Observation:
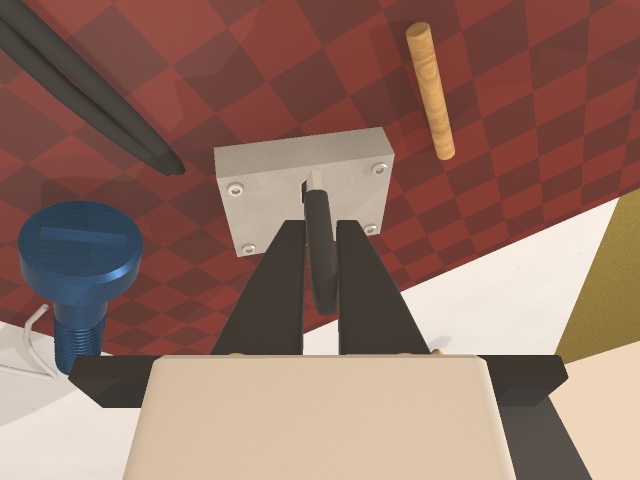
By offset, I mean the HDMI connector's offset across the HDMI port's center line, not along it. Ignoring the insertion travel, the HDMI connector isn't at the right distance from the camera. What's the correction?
Move it farther from the camera.

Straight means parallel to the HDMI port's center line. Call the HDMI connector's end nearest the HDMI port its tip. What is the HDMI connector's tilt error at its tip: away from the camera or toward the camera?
The tip is off by 4° toward the camera.

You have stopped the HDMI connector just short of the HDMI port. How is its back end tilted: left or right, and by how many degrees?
Left, 7°

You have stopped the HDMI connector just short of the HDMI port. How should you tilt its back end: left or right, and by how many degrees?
Right, 7°

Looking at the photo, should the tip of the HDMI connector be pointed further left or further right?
It should be pointed further left.
